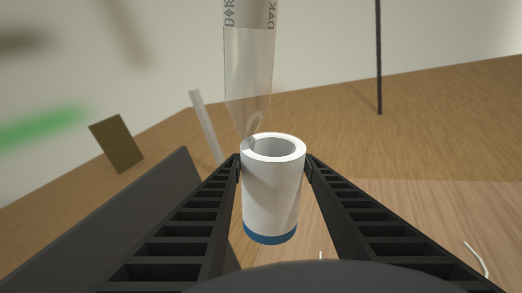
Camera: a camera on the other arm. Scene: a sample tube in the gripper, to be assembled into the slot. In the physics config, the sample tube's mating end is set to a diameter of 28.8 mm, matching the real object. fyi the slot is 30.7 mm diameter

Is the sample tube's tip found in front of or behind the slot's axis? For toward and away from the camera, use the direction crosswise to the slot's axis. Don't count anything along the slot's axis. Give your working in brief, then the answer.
Tip at x=246, y=138, slot at x=272, y=145
Gap along the axis ≈ 2.1 mm
Pushed straight in, it lands at x=246, y=141
Its miss has a component of 3.7 px away from the viewer
Scale that way ≈ 0.64 px/mm
Offset = 3.7 / 0.64 = 5.8 mm
Final answer: behind
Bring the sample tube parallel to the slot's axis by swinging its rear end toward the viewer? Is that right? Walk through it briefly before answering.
If it were straight, the sample tube would be seen about 66° from end-on
It's seen about 63° from end-on
Its rear end leans 66 - 63 = 3° toward the viewer, so its tip points away from the viewer
Final answer: no
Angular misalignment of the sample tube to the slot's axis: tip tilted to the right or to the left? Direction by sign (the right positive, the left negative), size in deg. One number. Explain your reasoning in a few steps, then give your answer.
Tip at x=246, y=138
50 mm back along its center line: x=248, y=60
If it were straight, that would be at x=245, y=60
The difference has a component of 3.9 px to the right
At about 1.73 px/mm, that's 3.9 / 1.73 = 2.3 mm
Its rear end leans asin(2.3 / 50) = 3° that way, so its tip points to the left
Final answer: -3
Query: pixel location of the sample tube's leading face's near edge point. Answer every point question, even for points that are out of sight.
x=246, y=140
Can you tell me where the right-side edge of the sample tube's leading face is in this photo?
x=251, y=138
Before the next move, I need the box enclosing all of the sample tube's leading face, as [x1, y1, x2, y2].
[241, 135, 251, 140]
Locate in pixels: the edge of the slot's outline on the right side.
x=295, y=145
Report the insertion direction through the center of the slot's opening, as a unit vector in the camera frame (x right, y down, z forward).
[-0.01, 0.89, 0.45]
